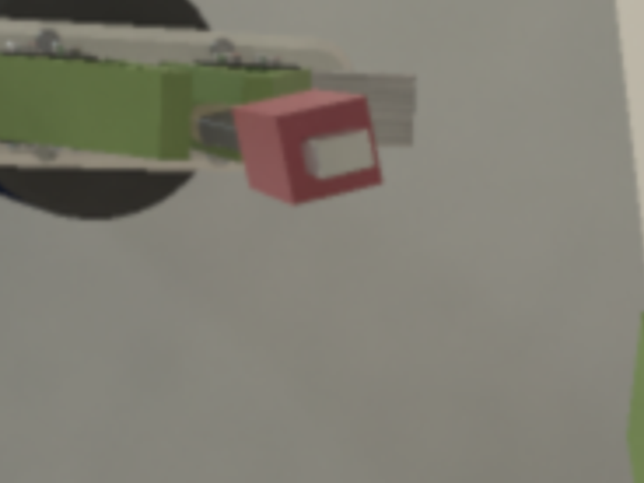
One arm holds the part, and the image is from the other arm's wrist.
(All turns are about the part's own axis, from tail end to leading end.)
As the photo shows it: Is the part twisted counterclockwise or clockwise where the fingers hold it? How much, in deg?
15° counterclockwise

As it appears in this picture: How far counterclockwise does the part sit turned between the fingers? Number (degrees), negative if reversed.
15

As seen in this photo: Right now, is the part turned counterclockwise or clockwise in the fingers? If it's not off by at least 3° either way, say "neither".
Counterclockwise
